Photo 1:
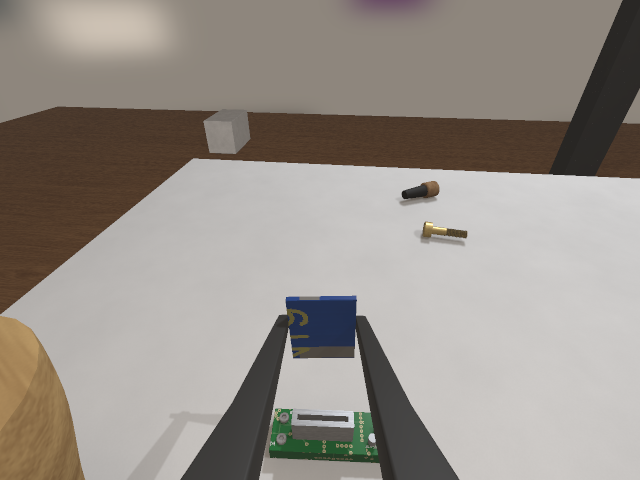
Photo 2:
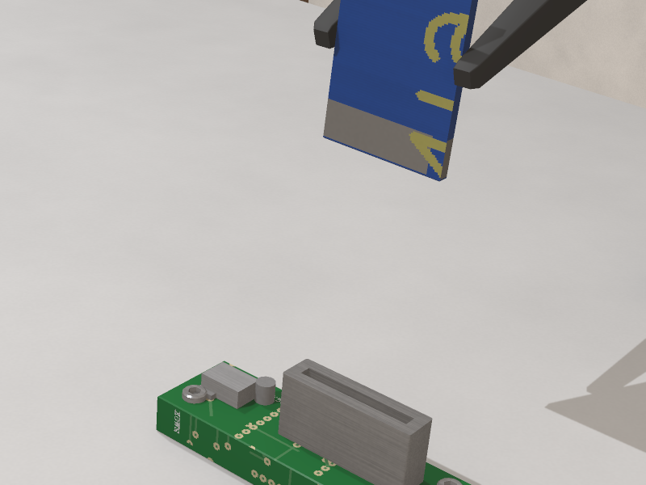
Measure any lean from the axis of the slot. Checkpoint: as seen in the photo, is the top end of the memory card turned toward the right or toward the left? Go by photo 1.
left
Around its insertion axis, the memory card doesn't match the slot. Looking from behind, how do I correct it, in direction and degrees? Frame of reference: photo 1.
Clockwise by 2°
